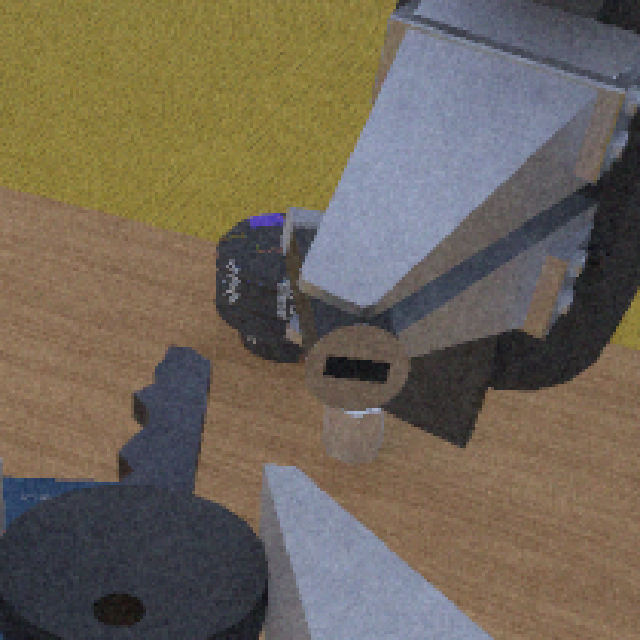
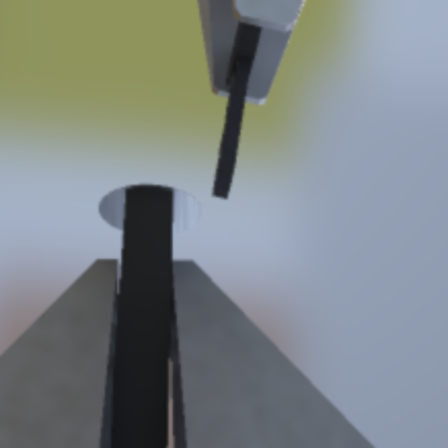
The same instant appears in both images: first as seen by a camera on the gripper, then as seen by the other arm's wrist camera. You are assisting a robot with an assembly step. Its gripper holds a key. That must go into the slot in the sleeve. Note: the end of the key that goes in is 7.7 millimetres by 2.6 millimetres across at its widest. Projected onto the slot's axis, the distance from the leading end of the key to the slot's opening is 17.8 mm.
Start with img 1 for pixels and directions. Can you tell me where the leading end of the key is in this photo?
[179, 357]
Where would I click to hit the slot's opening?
[356, 369]
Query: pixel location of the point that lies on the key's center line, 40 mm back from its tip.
[132, 570]
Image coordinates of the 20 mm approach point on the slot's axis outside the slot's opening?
[384, 473]
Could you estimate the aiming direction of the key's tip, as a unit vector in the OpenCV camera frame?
[0.14, -0.25, 0.96]
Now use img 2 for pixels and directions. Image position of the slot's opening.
[150, 211]
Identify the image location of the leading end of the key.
[220, 193]
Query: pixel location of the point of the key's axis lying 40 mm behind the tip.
[246, 39]
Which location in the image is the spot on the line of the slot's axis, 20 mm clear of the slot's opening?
[155, 89]
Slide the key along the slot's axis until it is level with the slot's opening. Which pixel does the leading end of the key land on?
[222, 296]
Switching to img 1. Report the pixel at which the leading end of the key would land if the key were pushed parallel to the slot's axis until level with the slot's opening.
[175, 273]
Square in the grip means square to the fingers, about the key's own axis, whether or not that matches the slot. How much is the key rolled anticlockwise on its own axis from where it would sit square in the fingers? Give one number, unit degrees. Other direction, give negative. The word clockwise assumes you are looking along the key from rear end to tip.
0
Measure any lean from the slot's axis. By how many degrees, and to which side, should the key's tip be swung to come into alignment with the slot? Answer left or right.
5 degrees, left
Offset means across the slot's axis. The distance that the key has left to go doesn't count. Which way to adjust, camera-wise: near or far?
Far.
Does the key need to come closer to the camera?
No.
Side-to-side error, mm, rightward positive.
-21 mm
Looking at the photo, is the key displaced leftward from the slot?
Yes
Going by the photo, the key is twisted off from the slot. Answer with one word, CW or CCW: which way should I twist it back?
CW
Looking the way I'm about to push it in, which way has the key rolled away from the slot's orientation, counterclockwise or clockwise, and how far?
Counterclockwise, 8°.
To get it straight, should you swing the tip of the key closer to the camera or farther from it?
closer
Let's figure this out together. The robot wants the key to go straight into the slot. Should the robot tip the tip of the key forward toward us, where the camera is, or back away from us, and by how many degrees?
Forward toward us, 11 degrees.
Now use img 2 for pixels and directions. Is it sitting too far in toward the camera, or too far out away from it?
Too far out away from it
